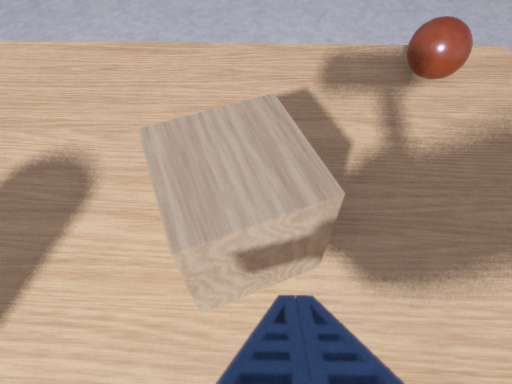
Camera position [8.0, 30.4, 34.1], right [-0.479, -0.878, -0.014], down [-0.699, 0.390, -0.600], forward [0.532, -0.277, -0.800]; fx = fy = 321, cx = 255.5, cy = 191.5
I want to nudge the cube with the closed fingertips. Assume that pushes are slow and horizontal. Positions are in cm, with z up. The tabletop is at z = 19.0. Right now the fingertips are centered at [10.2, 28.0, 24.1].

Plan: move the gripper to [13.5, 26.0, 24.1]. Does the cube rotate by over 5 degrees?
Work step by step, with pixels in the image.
The push goes from [295, 307] to [291, 203].
In the image, it goes mostly up.
The center of mass is at [237, 204]. Projected to the push's height, it's at [234, 175].
The push's line passes right of the center of mass.
Pushing up, right of the center of mass, turns it counterclockwise.
Answer: Yes

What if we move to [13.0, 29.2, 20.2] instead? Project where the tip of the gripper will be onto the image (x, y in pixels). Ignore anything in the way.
[229, 291]

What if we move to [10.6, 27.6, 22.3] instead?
[295, 309]

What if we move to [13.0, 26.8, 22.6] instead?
[278, 244]

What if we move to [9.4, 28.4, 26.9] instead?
[308, 310]
